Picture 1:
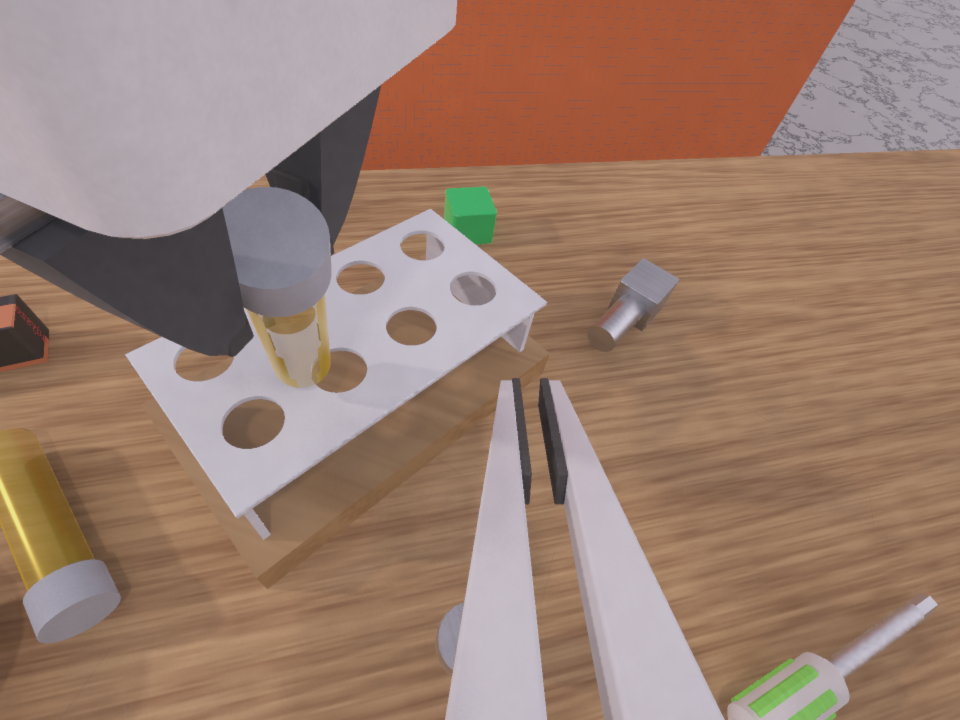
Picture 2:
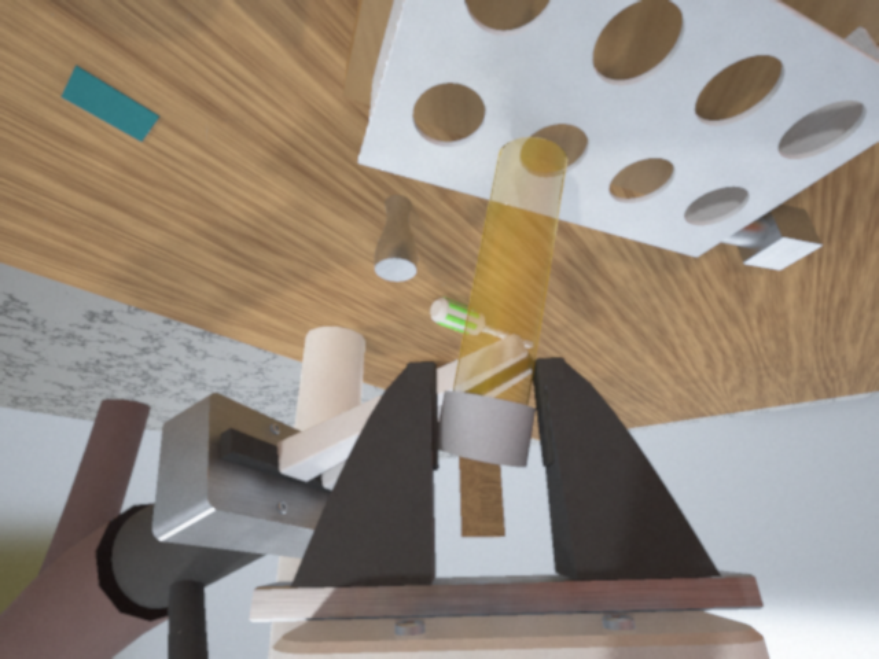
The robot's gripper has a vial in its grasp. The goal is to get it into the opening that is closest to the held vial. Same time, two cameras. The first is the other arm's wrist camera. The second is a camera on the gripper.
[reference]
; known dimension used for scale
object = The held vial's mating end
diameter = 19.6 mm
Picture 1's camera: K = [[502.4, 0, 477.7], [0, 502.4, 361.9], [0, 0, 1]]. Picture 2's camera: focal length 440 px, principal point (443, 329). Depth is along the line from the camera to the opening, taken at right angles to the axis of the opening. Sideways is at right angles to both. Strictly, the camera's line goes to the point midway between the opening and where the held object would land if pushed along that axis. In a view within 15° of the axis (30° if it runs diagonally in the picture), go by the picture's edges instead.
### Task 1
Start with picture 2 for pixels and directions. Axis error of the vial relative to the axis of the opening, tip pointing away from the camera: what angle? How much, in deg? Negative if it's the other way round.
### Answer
-10
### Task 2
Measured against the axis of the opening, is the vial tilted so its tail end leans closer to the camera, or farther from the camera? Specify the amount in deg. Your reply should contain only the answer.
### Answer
10° farther
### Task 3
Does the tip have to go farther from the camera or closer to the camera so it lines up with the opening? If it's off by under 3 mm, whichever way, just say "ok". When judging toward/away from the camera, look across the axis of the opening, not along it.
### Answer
Farther
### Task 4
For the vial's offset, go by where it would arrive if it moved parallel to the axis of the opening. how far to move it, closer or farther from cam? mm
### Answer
farther, 10 mm
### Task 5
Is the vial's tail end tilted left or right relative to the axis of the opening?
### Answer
Left
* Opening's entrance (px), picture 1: (339, 369)
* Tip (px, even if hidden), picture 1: (302, 362)
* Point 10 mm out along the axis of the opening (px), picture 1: (336, 353)
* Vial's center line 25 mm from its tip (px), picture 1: (295, 337)
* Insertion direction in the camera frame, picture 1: [-0.11, 0.58, 0.80]
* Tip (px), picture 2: (532, 156)
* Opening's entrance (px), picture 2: (553, 152)
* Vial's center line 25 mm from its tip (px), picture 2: (518, 237)
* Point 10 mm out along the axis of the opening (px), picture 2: (557, 176)
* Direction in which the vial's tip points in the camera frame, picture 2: [0.20, -0.96, 0.18]
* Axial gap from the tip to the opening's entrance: 10 mm
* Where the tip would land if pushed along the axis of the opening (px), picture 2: (529, 131)
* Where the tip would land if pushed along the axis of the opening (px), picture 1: (306, 378)
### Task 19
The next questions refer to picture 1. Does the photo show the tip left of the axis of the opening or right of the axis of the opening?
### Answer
Left
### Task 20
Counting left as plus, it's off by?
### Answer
12 mm
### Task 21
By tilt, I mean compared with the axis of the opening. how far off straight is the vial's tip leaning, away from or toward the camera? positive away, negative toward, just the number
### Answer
+19°
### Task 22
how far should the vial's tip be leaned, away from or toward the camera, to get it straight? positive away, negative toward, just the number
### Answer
-19°
